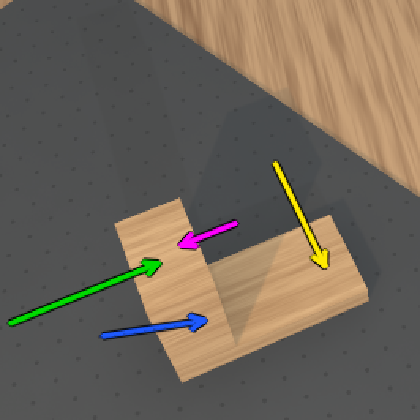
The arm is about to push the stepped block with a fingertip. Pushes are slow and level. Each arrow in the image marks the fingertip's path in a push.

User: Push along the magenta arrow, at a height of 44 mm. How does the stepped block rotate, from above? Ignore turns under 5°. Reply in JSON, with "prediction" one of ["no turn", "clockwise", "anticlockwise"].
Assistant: {"prediction": "anticlockwise"}
